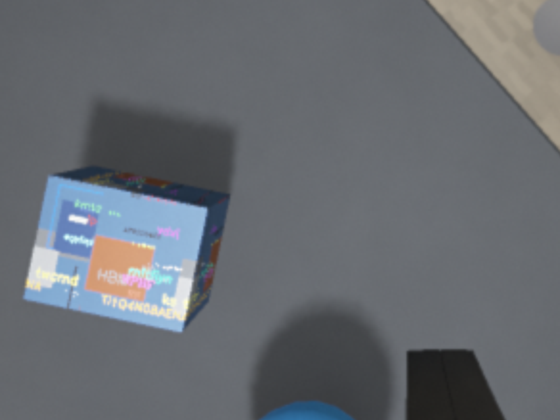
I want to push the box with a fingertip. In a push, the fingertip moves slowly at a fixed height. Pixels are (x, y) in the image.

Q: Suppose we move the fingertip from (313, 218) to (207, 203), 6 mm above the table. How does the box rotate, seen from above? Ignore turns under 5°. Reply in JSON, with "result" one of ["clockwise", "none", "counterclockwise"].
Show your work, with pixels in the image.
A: In the image, it goes mostly left.
The center of mass is at (134, 243). Projected to the push's height, it's at (145, 236).
The push's line passes above the center of mass.
Pushing left, above the center of mass, turns it counterclockwise.
Answer: {"result": "counterclockwise"}
